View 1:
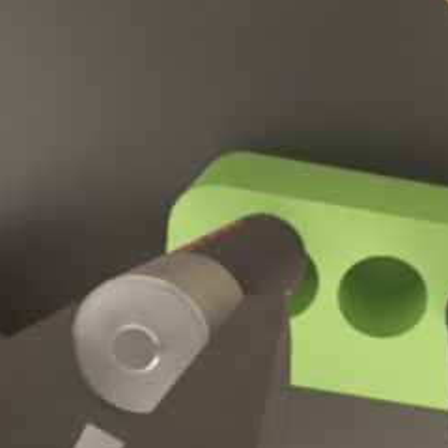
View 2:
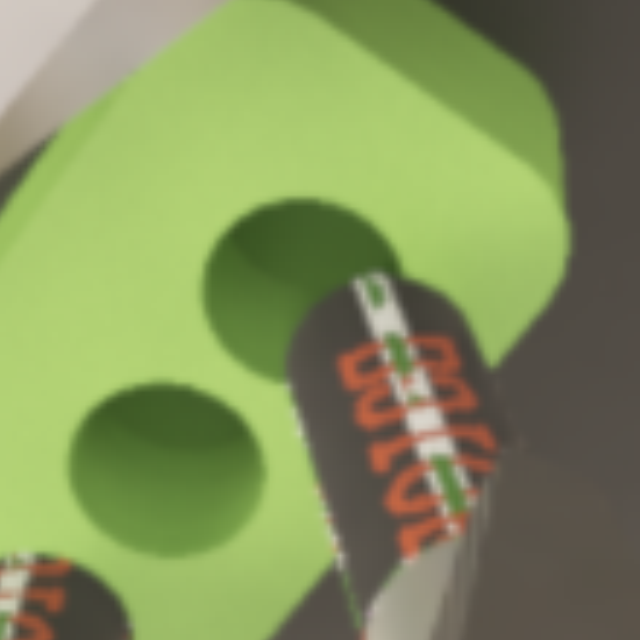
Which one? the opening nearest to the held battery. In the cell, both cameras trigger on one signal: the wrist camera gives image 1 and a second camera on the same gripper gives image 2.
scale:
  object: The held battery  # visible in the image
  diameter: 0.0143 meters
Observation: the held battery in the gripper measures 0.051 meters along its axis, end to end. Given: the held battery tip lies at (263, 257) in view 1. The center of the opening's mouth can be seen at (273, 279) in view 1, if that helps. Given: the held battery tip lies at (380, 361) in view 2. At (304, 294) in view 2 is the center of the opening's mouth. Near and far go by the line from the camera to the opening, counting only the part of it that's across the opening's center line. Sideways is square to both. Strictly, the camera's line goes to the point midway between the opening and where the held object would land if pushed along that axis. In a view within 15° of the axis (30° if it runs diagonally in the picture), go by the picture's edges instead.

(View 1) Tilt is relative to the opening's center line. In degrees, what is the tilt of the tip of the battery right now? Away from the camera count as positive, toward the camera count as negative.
+9°
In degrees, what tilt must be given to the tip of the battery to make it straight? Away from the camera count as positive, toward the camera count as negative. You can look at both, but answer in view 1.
-9°
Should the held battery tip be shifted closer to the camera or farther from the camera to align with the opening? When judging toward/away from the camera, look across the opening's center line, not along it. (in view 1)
Farther
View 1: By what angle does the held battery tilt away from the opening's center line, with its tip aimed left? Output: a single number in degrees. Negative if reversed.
-8
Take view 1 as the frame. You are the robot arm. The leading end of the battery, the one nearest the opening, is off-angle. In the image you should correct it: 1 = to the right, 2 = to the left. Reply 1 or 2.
2
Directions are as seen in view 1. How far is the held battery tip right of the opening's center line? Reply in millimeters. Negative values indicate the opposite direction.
-3.0
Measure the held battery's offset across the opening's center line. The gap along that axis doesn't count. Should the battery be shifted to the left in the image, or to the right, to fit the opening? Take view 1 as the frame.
It should be shifted to the right.
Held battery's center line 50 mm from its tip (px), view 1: (139, 345)
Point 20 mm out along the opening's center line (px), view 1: (249, 333)
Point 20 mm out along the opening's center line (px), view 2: (288, 414)
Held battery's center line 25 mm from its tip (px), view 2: (446, 537)
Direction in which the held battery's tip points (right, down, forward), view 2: [-0.20, -0.53, 0.83]
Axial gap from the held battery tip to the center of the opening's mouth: 6.0 mm
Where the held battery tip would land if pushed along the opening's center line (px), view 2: (382, 327)
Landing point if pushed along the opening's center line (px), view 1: (270, 243)
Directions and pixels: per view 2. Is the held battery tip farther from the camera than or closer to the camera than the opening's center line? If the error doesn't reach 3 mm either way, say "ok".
ok
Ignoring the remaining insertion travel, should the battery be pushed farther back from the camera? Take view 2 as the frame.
No.
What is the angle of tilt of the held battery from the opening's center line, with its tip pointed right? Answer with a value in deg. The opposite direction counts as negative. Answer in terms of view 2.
-12
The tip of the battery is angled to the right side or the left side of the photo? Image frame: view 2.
It is angled to the left side.
